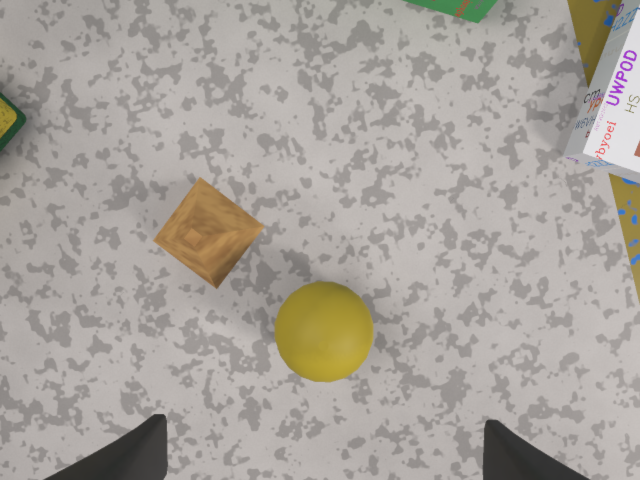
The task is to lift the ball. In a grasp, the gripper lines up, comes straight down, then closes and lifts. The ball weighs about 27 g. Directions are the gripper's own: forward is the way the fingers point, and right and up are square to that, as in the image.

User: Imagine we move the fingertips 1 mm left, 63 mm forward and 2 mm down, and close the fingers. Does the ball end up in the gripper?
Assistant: No.

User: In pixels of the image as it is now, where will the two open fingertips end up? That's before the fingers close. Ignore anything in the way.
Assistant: (218, 367) and (427, 371)
